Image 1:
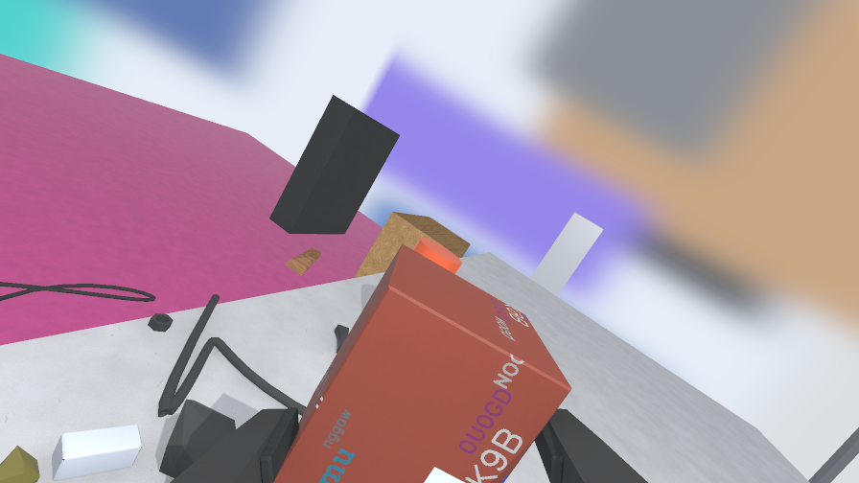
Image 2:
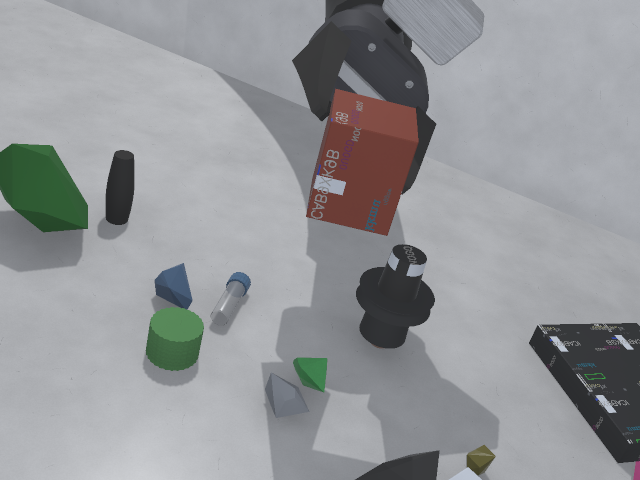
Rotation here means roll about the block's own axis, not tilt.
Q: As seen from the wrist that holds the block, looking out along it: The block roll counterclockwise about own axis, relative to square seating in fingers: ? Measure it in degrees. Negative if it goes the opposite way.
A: -31
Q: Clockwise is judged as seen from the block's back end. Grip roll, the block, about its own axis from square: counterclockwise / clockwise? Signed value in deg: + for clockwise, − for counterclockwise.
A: +31
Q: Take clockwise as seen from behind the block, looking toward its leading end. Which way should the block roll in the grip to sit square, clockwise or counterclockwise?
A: Counterclockwise
